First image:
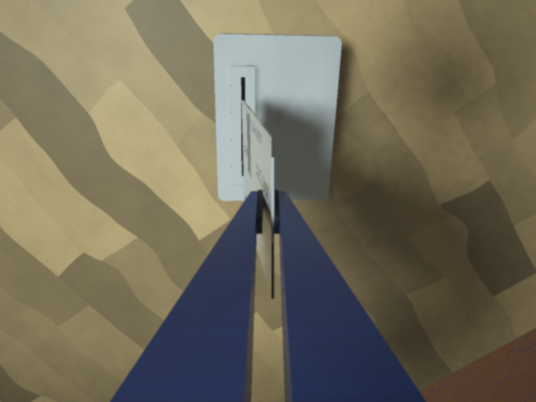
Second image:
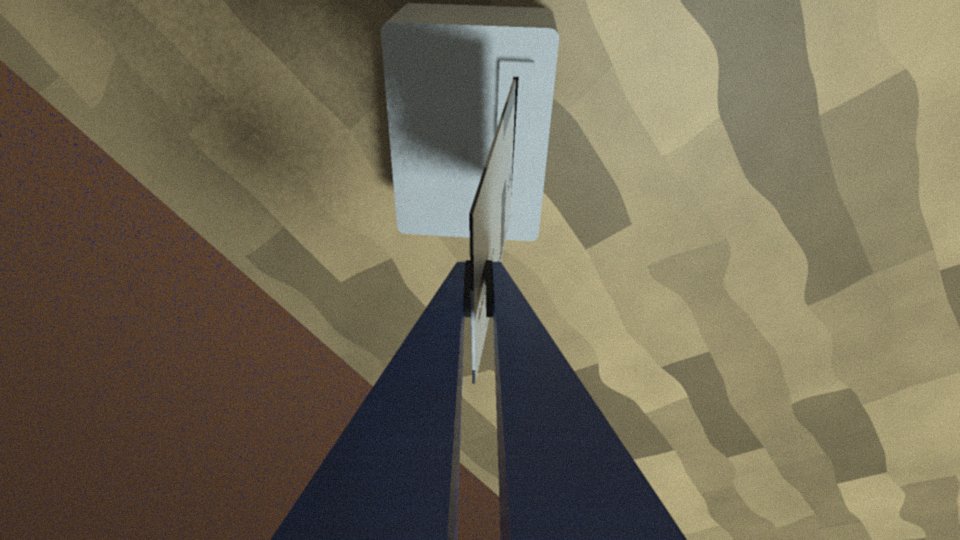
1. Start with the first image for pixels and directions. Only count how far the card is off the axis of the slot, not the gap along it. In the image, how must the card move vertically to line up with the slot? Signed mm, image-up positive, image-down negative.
+7.2 mm

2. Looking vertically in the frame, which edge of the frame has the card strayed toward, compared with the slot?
The bottom edge

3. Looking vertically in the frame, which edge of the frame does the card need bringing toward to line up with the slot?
The top edge

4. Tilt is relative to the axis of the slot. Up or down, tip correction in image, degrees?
Up 2.3°

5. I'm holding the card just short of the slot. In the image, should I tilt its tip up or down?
Up

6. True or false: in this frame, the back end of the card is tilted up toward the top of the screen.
True

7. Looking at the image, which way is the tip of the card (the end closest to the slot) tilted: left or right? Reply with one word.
left

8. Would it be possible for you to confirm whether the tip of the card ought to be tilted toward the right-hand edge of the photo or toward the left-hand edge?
It ought to be tilted toward the right-hand edge.
